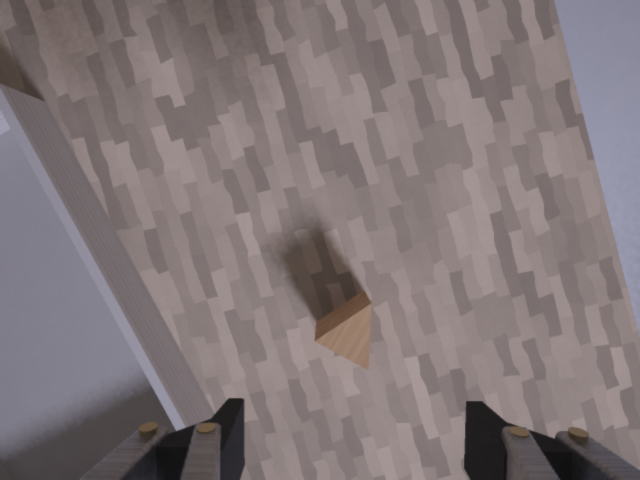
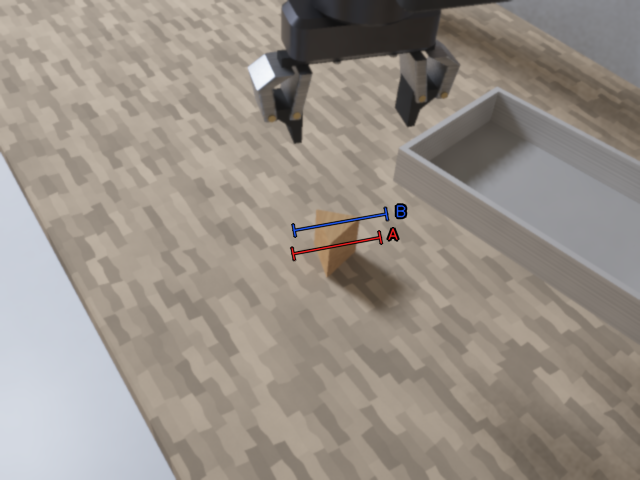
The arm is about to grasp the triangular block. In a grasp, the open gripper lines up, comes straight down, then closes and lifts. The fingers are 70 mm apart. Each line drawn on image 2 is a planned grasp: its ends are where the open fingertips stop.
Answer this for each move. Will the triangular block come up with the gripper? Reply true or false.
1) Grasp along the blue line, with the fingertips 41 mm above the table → false
